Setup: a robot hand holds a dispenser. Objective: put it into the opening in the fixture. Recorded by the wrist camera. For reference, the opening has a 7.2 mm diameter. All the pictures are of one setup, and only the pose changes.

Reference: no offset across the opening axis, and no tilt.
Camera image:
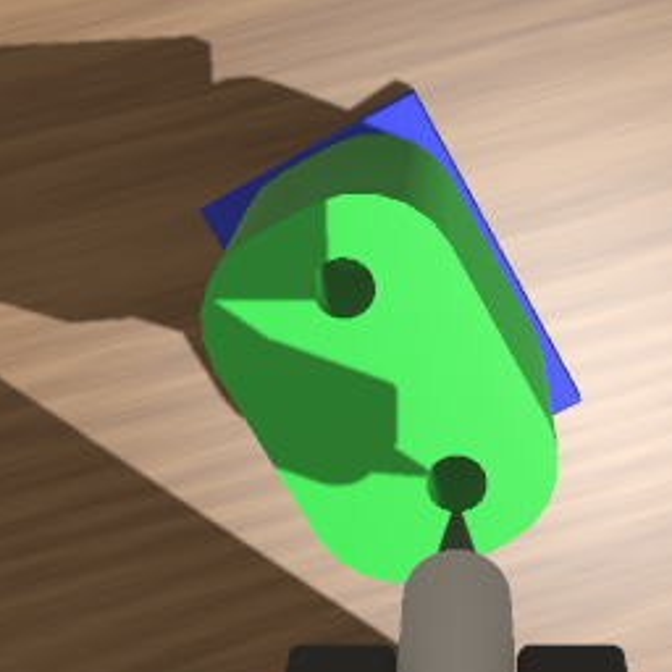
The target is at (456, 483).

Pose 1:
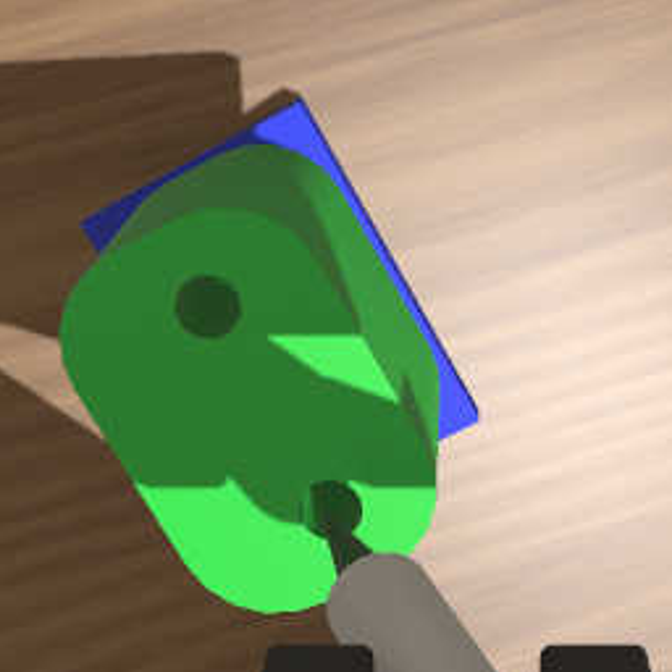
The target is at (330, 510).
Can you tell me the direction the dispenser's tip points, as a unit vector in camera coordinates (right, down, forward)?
[-0.31, -0.30, 0.90]
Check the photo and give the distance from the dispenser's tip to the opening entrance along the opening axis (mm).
2.4

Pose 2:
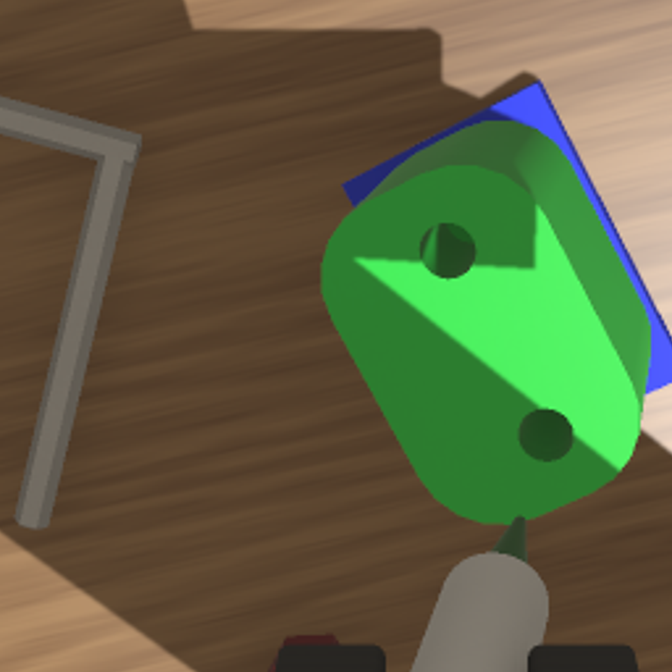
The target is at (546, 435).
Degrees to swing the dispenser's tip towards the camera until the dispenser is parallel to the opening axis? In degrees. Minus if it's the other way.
0
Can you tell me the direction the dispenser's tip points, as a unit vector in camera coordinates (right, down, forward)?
[0.15, -0.29, 0.95]
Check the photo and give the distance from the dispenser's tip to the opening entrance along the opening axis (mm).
29.2

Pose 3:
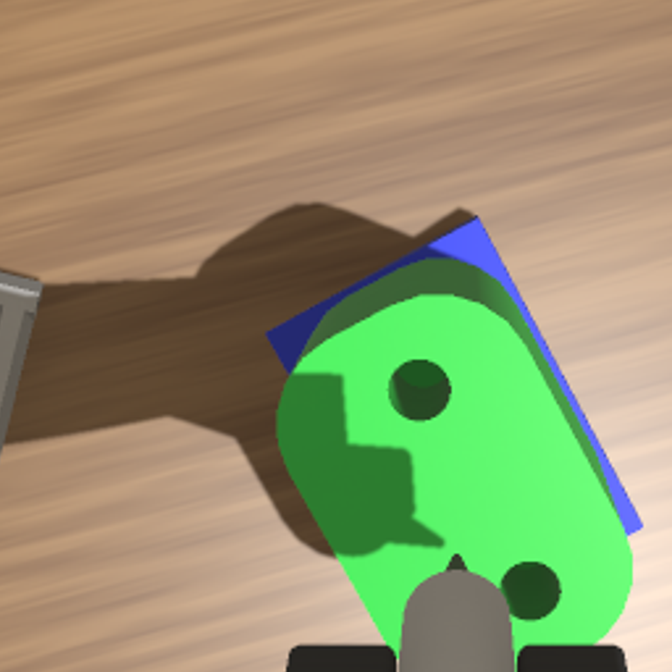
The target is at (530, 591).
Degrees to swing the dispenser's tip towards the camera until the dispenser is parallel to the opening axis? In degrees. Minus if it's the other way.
0
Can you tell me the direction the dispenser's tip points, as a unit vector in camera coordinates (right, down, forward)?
[0.00, -0.17, 0.98]
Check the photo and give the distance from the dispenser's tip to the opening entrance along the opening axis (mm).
4.4
